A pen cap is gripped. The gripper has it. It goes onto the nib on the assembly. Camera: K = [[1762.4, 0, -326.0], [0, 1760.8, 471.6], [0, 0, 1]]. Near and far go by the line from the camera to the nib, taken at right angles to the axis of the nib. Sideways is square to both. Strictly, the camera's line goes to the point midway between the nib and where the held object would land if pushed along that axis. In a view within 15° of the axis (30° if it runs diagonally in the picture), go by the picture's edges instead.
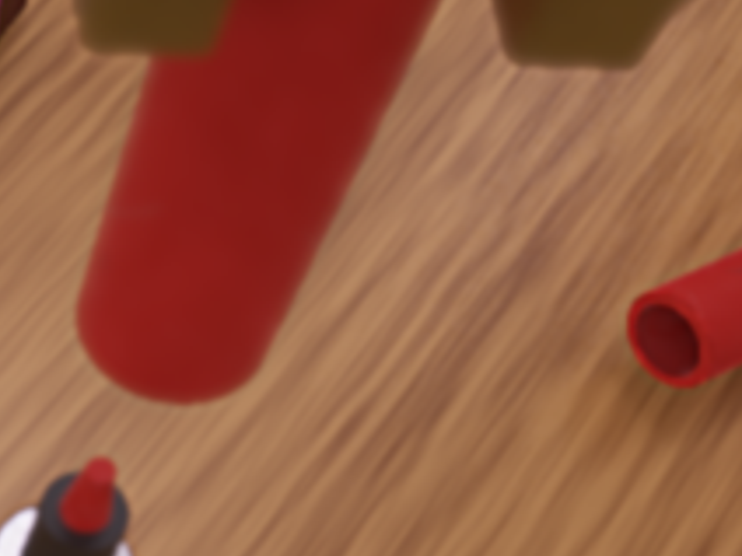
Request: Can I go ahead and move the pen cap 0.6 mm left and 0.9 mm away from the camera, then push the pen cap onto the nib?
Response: Yes. It's already straight, so go ahead.
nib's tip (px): (101,469)
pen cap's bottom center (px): (170,326)
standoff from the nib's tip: 19.0 mm
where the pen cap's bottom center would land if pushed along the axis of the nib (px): (105,483)
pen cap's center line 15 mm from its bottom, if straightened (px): (238,160)
